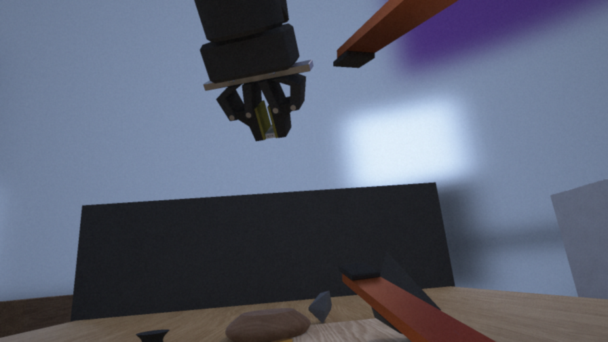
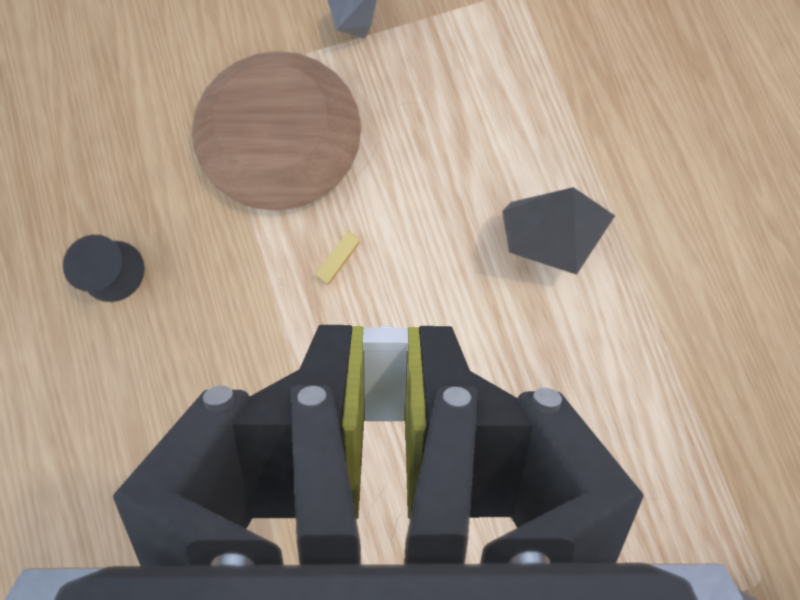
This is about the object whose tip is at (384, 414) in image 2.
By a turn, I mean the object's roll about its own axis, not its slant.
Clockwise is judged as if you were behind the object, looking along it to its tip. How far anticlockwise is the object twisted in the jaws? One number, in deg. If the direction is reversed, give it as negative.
0.0

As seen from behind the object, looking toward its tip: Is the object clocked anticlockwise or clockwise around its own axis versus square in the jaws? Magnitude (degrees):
0.0°
